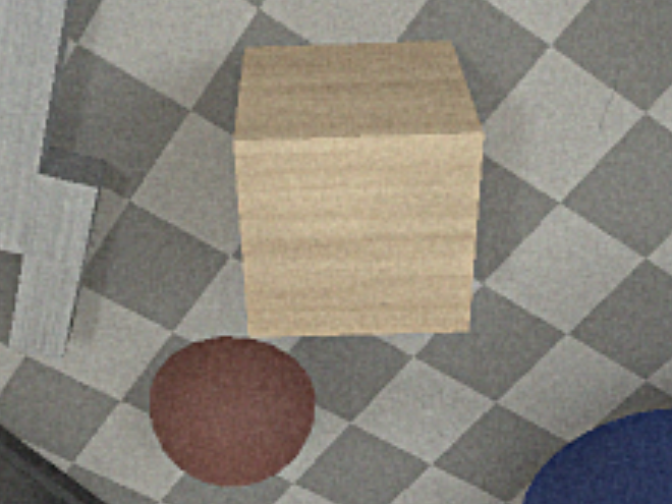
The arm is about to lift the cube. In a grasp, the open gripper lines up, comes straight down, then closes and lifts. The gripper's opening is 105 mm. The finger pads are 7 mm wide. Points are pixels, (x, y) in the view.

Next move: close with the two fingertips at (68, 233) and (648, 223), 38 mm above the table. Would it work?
Yes.
